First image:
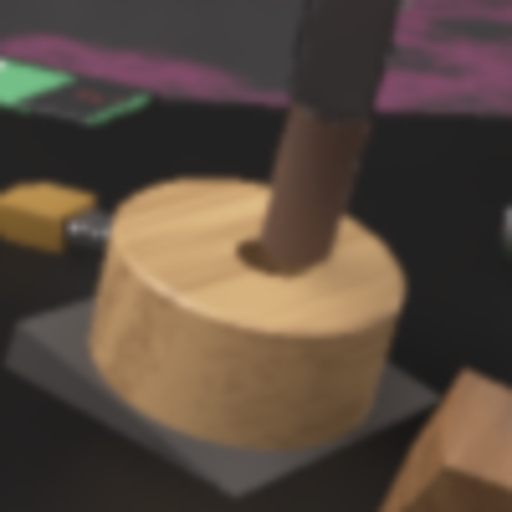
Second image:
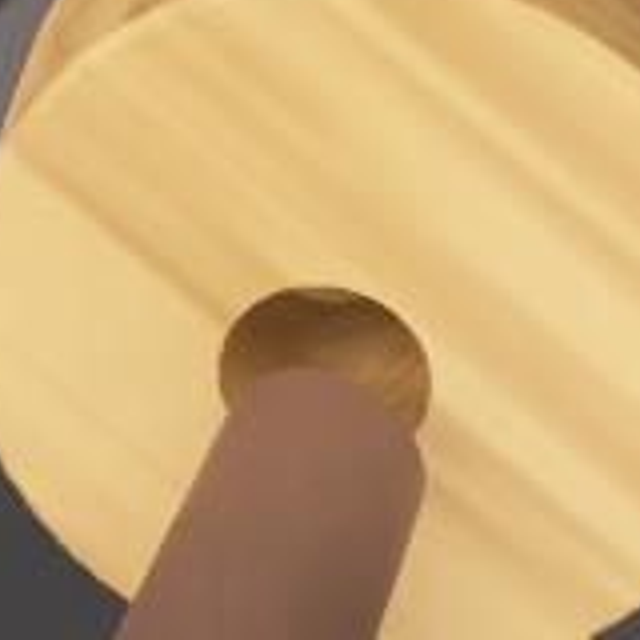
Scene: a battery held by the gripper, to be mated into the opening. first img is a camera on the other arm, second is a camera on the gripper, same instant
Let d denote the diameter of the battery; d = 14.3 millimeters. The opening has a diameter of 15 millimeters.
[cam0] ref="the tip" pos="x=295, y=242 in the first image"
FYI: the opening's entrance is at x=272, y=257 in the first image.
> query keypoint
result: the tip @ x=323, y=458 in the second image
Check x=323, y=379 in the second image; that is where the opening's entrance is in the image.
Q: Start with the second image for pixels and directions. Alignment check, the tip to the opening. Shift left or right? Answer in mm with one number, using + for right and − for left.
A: 0
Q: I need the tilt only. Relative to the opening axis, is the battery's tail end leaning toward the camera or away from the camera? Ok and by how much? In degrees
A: 0 deg
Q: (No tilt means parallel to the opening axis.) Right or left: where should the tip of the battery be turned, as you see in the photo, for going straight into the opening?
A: left
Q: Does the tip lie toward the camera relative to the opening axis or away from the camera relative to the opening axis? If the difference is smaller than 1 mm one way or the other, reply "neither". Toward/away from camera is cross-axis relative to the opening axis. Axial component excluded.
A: away
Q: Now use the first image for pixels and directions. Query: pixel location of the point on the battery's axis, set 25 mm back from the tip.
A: x=324, y=138
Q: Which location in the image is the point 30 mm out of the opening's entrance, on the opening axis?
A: x=308, y=116
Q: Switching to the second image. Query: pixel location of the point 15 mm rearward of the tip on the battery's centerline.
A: x=266, y=594
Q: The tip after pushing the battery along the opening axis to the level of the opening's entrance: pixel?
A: x=325, y=423
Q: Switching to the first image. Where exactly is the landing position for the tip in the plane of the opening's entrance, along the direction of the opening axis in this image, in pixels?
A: x=291, y=261
